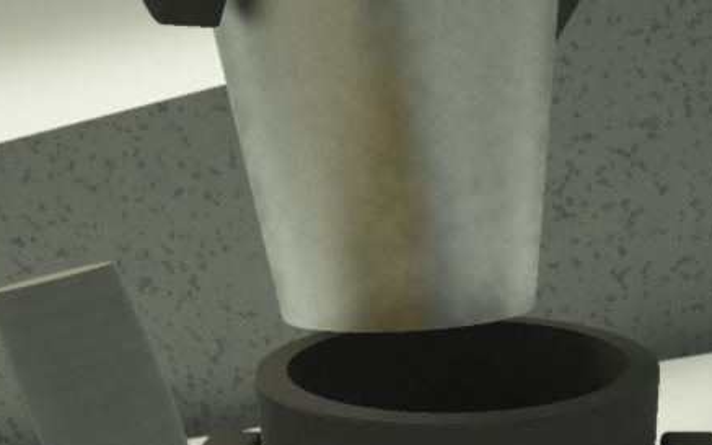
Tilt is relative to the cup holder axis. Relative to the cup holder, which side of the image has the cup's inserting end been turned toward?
Right
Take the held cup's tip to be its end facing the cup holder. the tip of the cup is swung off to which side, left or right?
right
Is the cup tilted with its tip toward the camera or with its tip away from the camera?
It's tilted 4° with its tip toward the camera.
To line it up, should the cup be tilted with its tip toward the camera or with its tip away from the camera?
Tilt it 4° with its tip away from the camera.
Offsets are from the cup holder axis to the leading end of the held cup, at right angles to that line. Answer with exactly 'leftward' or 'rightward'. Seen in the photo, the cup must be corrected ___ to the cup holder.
rightward
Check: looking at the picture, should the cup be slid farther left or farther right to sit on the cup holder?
Farther right
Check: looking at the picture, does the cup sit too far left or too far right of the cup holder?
Too far left
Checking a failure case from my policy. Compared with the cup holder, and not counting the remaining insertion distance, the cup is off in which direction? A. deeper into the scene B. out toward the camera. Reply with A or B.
A
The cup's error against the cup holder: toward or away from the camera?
Away
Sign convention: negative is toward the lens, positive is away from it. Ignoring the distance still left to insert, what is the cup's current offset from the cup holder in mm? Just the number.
13.3
